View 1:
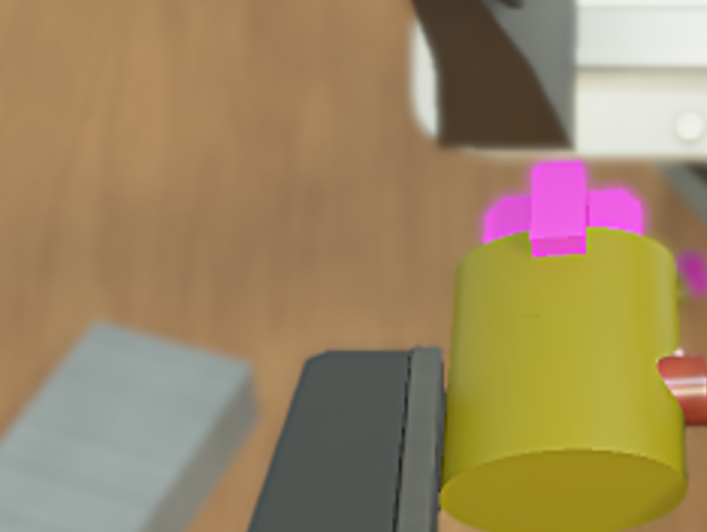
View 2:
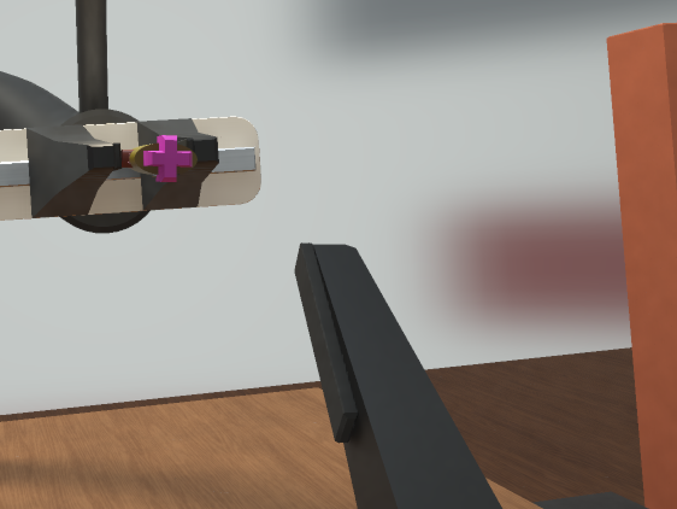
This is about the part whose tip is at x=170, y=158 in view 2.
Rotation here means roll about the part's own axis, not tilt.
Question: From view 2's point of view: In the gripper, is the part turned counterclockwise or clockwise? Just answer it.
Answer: clockwise
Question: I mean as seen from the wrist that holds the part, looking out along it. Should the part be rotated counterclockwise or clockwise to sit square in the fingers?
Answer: clockwise
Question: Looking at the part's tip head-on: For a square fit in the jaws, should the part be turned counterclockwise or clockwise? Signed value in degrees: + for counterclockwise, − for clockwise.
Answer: +5
